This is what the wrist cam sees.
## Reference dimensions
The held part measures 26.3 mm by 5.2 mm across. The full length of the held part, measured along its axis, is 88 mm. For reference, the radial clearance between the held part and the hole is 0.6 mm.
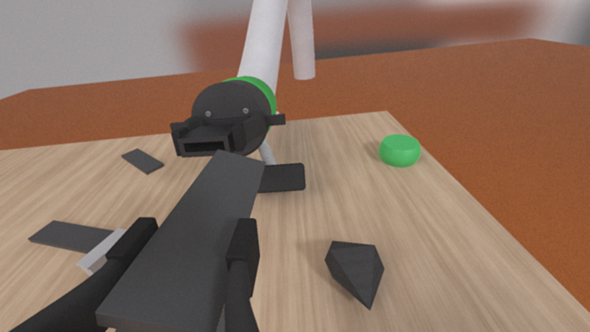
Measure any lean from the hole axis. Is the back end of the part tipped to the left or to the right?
right
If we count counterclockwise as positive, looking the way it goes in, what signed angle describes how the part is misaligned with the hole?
-21°
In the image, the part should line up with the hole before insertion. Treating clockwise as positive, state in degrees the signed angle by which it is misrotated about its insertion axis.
+21°
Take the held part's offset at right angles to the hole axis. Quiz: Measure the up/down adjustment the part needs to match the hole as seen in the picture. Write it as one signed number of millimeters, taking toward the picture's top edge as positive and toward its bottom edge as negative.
-3.0 mm
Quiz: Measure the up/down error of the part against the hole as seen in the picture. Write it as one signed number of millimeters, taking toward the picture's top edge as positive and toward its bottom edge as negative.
+3.0 mm
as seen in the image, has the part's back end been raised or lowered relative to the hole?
it's been lowered.
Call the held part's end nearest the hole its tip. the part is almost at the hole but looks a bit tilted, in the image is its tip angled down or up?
its tip is angled up.
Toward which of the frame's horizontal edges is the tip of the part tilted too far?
Toward the top edge
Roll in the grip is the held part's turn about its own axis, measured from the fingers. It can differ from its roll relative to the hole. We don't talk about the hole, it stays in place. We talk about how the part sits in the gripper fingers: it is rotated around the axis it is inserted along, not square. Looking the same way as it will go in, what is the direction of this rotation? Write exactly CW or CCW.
CW
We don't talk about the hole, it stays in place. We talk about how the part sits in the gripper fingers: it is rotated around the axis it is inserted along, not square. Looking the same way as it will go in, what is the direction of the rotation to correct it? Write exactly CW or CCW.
CCW
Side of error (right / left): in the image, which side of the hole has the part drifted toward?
Right
